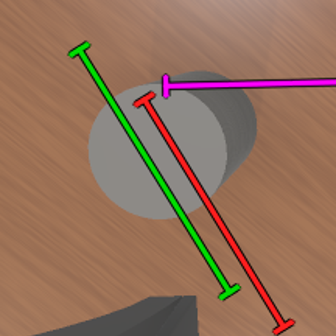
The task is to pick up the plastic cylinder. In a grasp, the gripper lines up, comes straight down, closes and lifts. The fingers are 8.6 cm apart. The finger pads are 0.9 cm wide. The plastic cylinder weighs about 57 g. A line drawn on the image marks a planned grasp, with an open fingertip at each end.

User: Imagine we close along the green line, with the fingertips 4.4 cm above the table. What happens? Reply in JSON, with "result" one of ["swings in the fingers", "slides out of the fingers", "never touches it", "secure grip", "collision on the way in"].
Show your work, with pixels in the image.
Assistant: Open fingertips: [79, 49] and [229, 292]
Way in: clear.
The fingers overlap it by 0.7 cm from their tips.
Width at the pads: 3.9 cm
Once gripped, the pads press on it about 10° from head-on.
Weight: about 57 g
Center of mass: [182, 137], 0.6 cm horizontally from the middle of where it's gripped
The pads can hold that.
Answer: {"result": "secure grip"}
